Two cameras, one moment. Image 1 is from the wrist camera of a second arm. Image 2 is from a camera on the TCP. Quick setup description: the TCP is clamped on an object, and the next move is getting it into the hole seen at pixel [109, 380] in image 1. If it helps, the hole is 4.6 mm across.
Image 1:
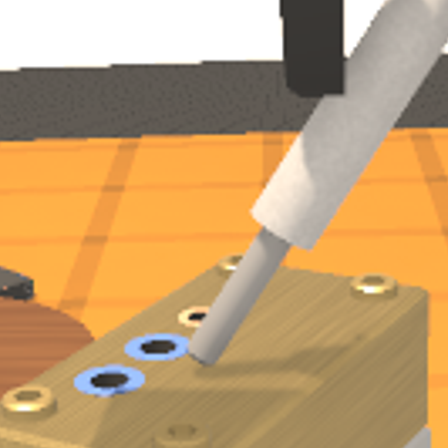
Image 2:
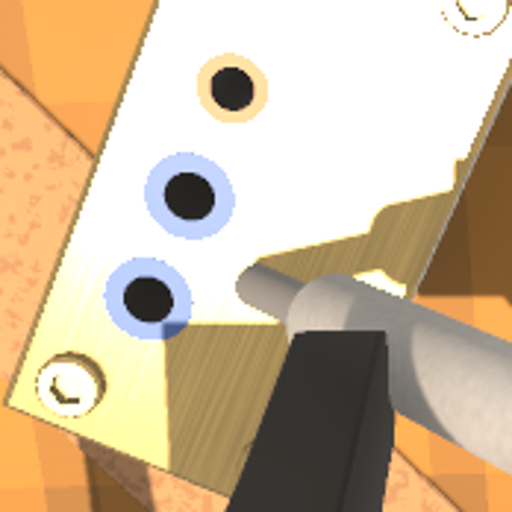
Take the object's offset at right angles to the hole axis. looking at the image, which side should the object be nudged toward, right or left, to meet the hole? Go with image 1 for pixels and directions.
left
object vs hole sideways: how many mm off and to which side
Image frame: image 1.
10.4 mm, right
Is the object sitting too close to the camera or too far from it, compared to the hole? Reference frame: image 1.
Too far
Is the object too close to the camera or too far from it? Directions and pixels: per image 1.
Too far
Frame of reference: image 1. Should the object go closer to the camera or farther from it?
Closer
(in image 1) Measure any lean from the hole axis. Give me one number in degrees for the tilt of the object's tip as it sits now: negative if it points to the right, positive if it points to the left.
+34°
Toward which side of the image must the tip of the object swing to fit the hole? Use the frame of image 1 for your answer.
Right
